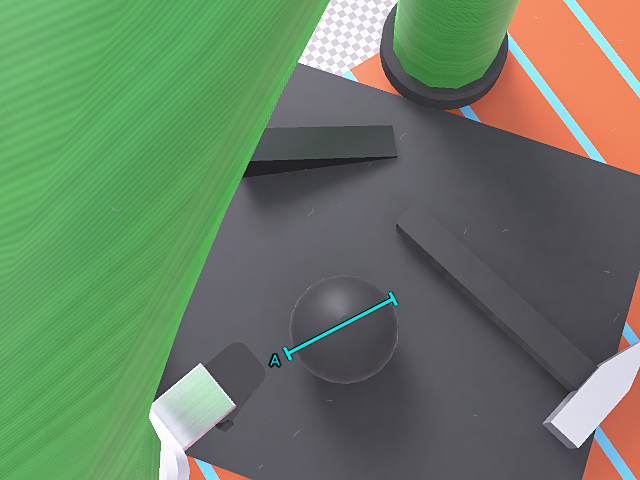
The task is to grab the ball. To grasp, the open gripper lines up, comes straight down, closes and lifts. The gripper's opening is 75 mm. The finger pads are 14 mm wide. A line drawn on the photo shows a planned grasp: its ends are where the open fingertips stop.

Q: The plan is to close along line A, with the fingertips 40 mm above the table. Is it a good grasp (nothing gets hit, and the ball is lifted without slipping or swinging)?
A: Yes.
